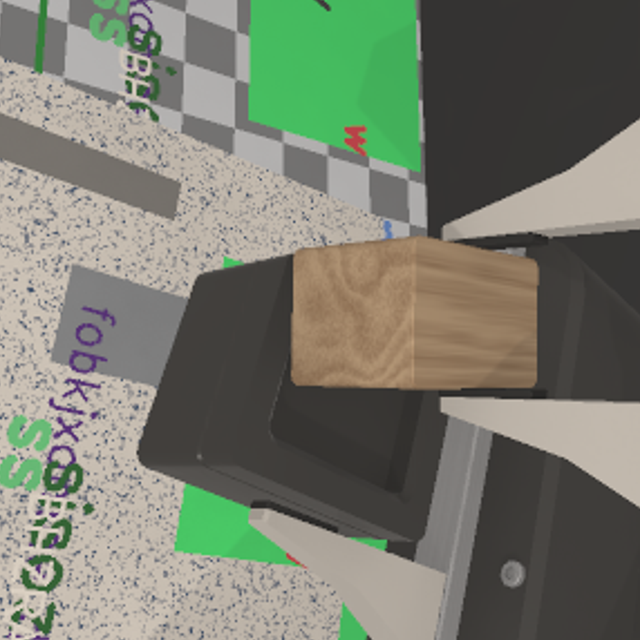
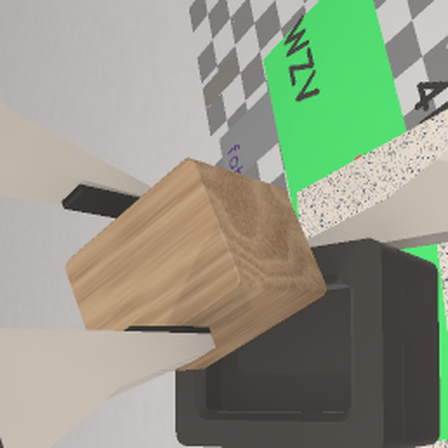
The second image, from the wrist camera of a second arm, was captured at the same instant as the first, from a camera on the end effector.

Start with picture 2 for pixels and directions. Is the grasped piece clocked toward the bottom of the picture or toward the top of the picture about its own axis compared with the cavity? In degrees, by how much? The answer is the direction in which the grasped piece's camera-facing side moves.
23 degrees up
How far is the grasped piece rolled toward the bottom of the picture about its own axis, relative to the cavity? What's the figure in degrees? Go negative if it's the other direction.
-23
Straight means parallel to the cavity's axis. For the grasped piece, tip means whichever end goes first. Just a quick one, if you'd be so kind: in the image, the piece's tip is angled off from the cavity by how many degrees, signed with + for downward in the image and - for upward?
-4°
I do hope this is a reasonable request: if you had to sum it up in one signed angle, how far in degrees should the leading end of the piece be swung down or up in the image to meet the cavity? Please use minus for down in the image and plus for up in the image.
-4°
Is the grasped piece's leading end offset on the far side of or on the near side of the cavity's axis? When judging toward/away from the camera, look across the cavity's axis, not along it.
far side
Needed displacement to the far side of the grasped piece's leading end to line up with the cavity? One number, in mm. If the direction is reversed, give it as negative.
-7.7
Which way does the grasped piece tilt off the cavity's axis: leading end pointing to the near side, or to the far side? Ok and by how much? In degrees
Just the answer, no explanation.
2 degrees to the far side
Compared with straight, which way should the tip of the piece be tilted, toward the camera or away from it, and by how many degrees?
Toward the camera, 2°
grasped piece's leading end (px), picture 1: (363, 321)
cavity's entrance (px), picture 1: (361, 405)
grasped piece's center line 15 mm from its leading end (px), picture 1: (434, 319)
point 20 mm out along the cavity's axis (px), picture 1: (457, 399)
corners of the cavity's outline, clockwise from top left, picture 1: (310, 303), (432, 383), (407, 497), (273, 433)
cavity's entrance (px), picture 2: (267, 351)
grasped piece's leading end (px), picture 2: (239, 282)
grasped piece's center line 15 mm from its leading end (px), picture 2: (183, 276)
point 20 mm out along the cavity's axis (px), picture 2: (190, 345)
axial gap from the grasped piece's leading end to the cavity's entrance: 1.3 mm
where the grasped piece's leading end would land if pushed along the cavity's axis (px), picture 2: (244, 283)
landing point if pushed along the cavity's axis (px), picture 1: (358, 322)
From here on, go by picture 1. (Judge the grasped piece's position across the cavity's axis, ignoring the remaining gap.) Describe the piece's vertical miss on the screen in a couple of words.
Too far up
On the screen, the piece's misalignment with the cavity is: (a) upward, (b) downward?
(a) upward
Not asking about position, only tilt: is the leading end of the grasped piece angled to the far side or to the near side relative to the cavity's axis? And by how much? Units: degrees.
1 degree to the far side
